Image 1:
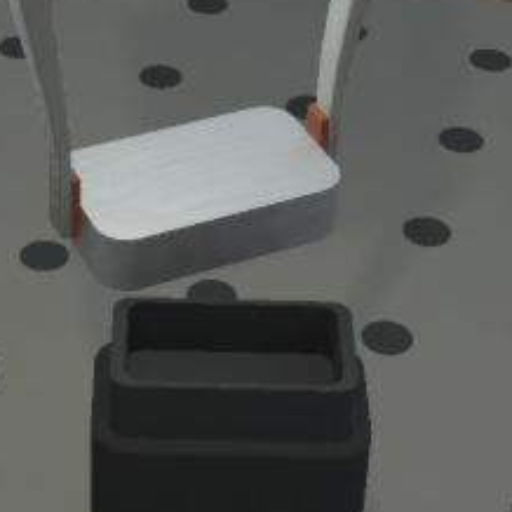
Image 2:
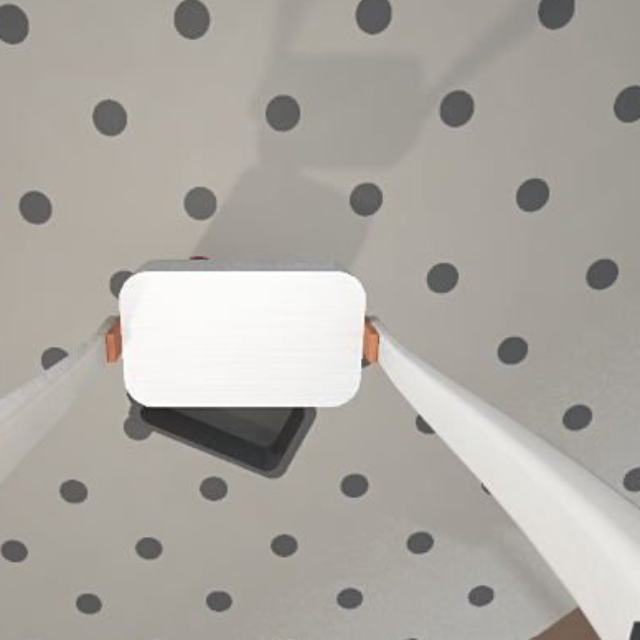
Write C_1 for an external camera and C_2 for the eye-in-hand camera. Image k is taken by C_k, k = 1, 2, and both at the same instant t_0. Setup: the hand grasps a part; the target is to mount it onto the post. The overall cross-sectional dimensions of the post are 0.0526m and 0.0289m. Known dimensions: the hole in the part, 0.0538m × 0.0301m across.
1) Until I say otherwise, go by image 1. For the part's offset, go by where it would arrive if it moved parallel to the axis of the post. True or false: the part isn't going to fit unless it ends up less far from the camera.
True

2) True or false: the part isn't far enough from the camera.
False

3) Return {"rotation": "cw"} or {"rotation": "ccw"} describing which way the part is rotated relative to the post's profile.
{"rotation": "ccw"}

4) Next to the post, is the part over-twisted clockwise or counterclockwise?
counterclockwise

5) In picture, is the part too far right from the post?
No

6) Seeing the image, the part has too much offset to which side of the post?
The left
